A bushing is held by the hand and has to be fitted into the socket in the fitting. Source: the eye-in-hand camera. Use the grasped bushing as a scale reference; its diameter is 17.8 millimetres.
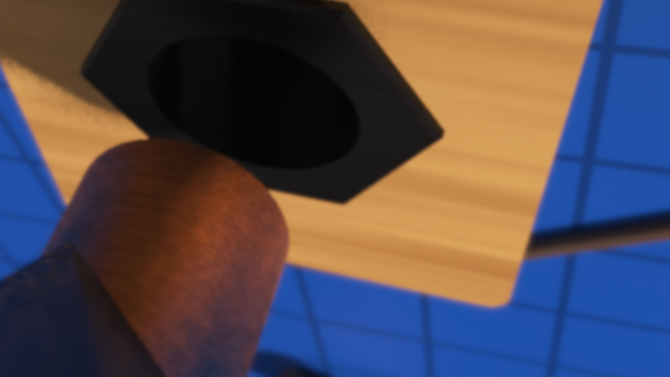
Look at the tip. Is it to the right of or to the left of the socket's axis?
left
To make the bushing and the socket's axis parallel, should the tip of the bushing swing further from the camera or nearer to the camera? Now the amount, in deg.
16 deg nearer
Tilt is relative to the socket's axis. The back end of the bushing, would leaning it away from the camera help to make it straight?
Yes
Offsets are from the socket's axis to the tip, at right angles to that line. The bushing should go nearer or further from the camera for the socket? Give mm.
Nearer, 2 mm.
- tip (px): (182, 223)
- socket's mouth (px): (251, 107)
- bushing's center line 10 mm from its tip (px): (143, 315)
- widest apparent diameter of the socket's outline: 221 px
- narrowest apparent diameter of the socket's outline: 119 px
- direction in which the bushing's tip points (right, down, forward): [0.30, -0.72, 0.63]
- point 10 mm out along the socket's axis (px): (216, 209)
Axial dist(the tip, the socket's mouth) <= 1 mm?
no
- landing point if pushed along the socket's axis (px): (222, 110)
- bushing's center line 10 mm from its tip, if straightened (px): (143, 333)
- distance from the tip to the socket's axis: 3 mm
